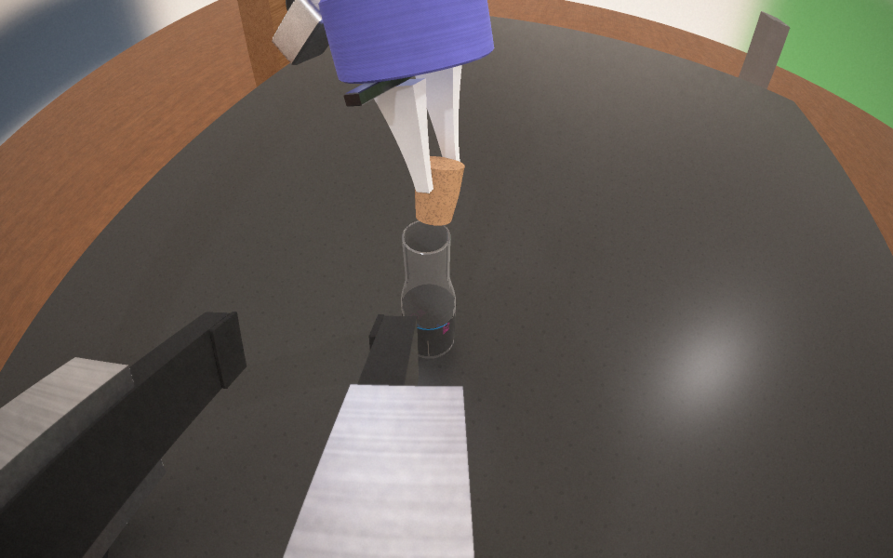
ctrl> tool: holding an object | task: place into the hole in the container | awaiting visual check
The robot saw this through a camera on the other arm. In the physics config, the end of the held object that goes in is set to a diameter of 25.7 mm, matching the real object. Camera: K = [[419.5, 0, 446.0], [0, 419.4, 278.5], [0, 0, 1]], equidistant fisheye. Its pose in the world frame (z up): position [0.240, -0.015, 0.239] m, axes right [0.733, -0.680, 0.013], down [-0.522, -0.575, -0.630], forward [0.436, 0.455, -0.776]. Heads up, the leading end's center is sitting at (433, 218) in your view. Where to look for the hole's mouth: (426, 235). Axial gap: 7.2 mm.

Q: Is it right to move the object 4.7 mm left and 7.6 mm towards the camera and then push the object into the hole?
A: No. Tilt the object's rear end 7° left and 19° towards the camera, pivoting on its leading end. Then make that move, and guide it straight in.

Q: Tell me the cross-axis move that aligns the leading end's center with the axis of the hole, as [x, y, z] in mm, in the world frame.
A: [-8.5, -2.7, 0.0]

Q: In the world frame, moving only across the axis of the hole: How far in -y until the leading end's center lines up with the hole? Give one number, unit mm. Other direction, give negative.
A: 2.7

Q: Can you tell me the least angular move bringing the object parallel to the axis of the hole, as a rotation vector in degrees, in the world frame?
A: [10, -18, 0]

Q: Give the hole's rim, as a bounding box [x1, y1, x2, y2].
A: [403, 220, 448, 252]

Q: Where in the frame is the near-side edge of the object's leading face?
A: (434, 225)

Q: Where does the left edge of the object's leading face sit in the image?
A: (415, 216)

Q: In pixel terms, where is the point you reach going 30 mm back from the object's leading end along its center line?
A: (439, 169)

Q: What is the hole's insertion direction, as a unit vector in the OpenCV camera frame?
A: [-0.01, 0.63, 0.78]

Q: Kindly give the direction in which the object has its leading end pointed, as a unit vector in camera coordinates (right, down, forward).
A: [-0.12, 0.85, 0.52]

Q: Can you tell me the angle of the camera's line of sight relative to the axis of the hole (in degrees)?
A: 45°

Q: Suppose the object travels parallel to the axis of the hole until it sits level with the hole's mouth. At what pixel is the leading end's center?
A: (433, 226)

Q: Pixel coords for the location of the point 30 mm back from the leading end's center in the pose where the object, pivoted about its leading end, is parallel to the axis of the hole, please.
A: (433, 177)
